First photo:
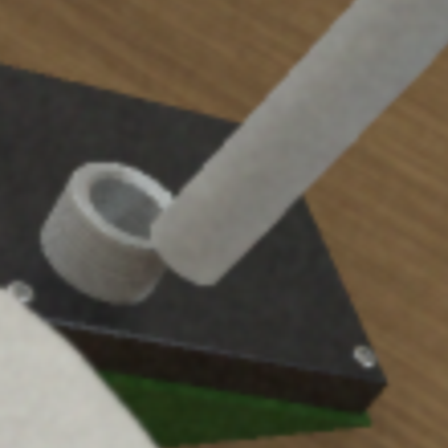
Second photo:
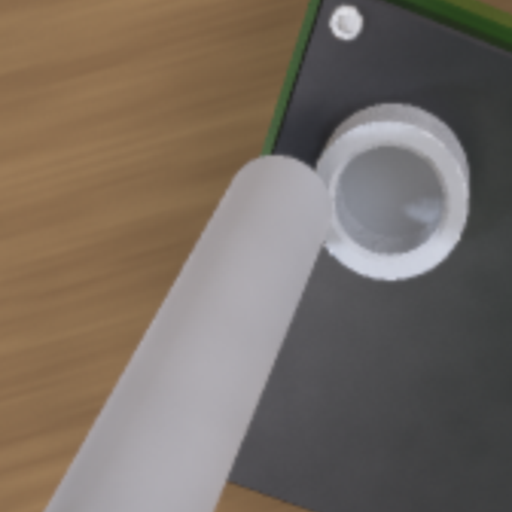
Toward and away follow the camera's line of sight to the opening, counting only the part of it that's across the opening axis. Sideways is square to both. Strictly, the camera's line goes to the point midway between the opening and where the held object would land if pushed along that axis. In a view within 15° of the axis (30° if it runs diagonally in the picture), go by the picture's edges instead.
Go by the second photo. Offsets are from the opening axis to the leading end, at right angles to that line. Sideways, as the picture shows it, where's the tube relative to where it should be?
Too far left

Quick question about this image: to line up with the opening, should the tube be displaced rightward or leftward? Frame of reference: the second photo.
It should be displaced rightward.

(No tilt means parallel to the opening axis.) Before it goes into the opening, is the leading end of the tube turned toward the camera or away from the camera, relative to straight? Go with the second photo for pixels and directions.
toward
